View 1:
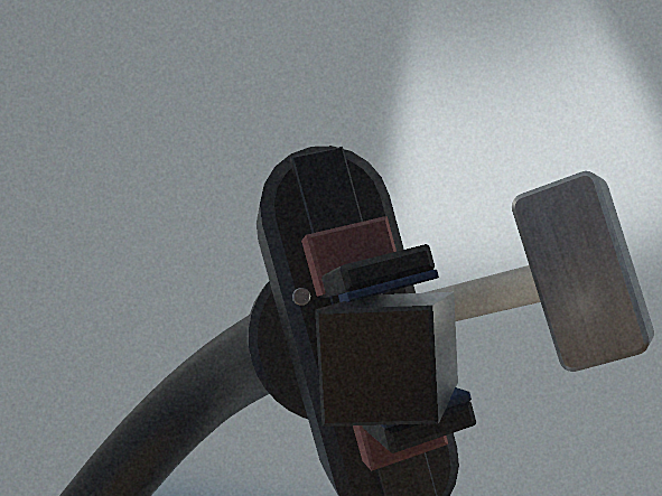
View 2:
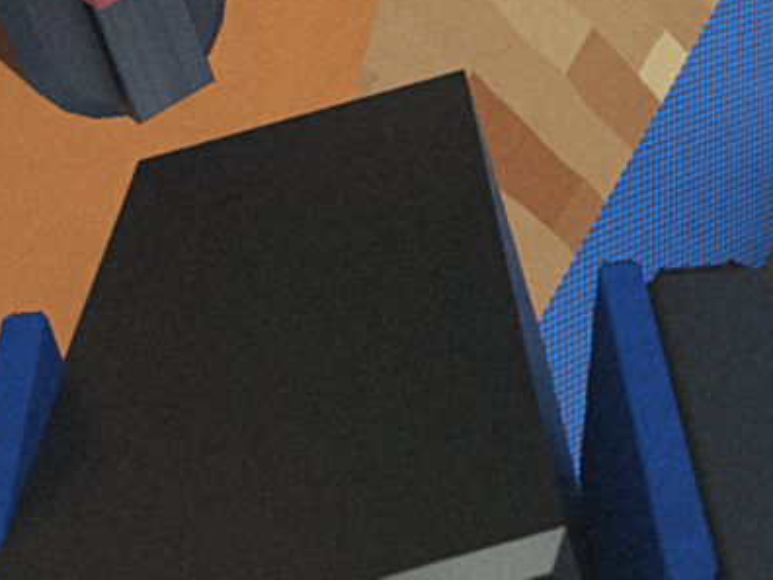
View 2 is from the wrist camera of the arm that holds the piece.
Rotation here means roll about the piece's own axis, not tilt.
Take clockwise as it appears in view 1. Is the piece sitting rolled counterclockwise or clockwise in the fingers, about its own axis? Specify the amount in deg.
12 degrees clockwise

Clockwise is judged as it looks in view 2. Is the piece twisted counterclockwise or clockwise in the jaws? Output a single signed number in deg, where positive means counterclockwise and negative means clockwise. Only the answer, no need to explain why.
12

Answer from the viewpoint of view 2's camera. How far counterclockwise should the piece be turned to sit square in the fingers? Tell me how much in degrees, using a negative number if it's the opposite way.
-12
